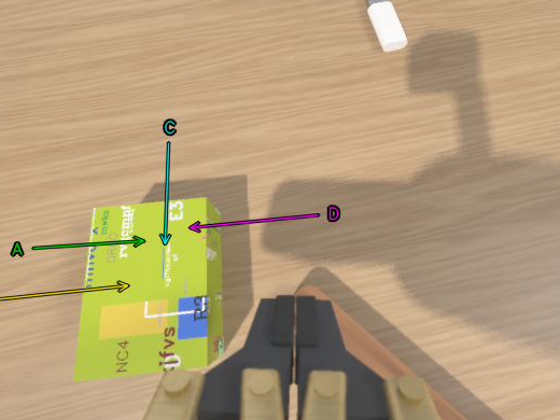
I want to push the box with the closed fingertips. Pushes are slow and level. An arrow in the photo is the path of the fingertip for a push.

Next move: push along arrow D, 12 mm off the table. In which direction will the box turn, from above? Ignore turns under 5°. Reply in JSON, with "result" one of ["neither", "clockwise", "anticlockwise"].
{"result": "anticlockwise"}
